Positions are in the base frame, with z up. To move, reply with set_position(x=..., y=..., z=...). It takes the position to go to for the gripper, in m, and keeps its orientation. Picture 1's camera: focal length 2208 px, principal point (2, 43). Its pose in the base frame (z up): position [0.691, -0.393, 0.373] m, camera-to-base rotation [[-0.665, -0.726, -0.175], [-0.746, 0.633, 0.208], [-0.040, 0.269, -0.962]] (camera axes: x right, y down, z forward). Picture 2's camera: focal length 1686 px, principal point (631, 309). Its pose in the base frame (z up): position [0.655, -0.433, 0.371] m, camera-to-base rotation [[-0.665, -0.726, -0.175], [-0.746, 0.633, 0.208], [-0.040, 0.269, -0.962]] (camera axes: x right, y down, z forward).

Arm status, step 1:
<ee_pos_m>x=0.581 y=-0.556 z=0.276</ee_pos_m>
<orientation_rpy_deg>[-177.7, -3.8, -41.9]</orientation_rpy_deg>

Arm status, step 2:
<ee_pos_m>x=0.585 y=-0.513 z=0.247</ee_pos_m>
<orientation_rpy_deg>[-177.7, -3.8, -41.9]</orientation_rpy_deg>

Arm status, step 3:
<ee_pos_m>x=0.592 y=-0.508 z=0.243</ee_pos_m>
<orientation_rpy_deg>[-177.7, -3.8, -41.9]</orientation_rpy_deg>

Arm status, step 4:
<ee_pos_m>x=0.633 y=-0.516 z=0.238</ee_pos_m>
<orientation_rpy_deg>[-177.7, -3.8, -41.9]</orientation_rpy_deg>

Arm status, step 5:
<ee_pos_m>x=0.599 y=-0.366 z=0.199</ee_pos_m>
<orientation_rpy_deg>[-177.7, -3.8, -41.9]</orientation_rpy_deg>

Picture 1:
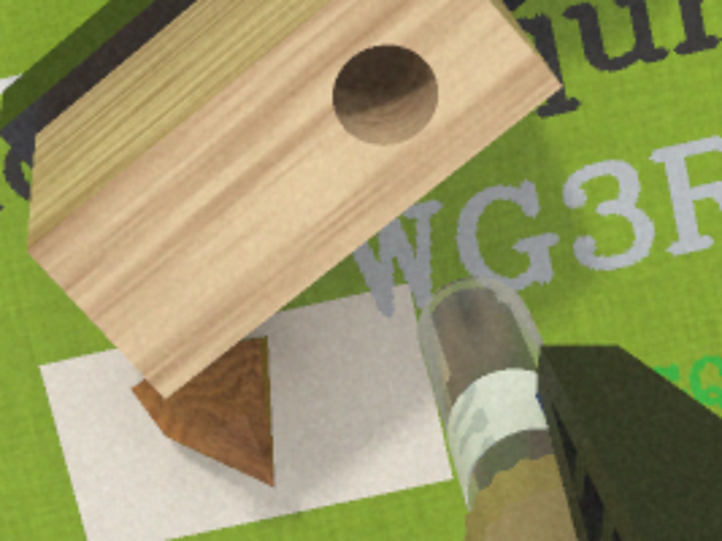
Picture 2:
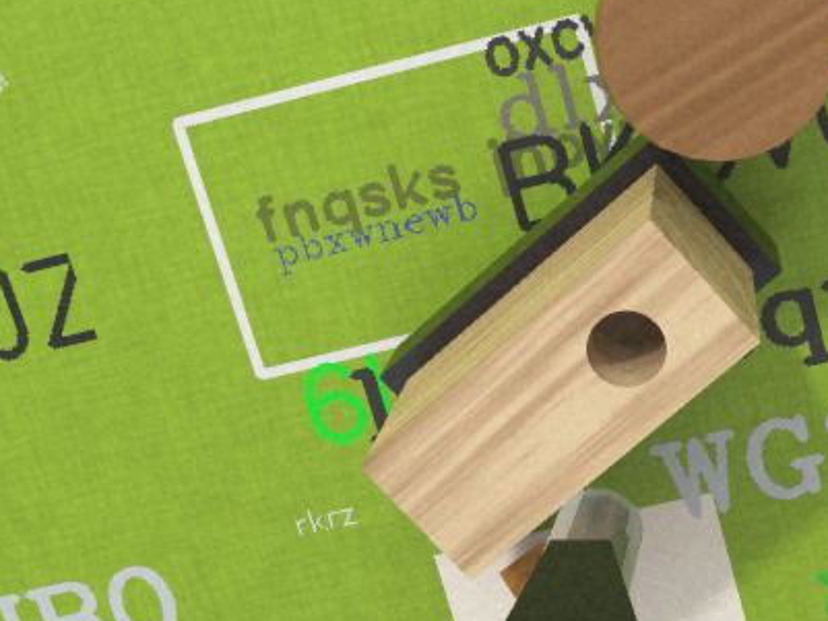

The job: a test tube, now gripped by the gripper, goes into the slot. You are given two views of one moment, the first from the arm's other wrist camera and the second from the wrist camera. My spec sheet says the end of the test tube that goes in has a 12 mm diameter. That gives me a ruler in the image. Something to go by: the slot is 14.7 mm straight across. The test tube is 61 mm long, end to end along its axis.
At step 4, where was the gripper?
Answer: x=0.633 y=-0.516 z=0.238
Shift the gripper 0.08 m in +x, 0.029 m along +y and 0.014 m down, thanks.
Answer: set_position(x=0.679, y=-0.337, z=0.185)
